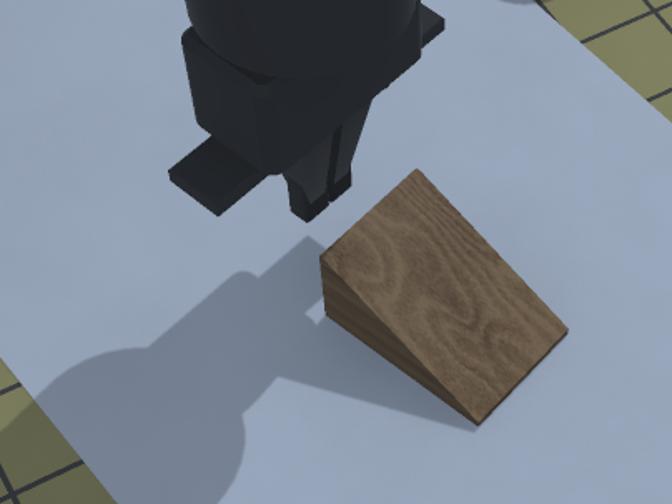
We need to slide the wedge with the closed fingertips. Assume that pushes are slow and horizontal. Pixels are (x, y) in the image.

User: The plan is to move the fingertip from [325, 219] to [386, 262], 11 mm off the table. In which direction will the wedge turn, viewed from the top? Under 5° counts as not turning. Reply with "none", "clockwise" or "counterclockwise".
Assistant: none
